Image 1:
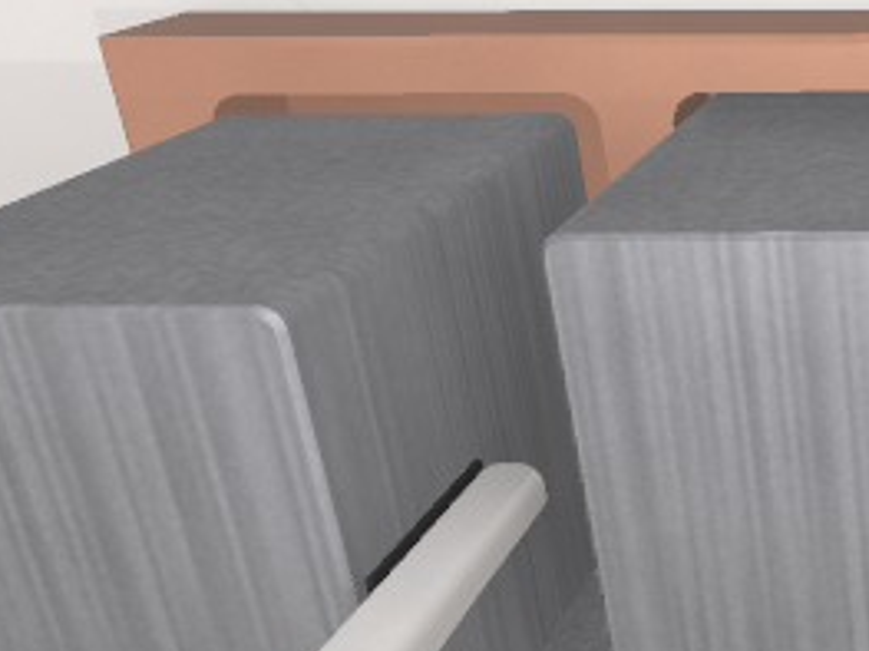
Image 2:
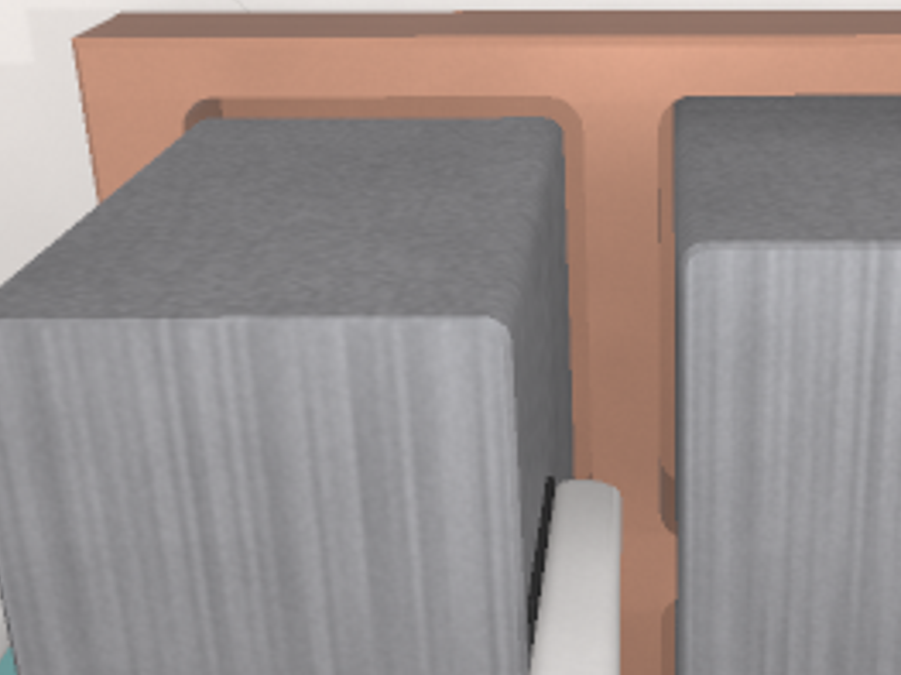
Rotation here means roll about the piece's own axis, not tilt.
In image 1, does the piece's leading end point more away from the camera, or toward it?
Away
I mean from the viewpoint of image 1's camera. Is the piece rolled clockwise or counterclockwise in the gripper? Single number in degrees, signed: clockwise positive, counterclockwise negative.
0
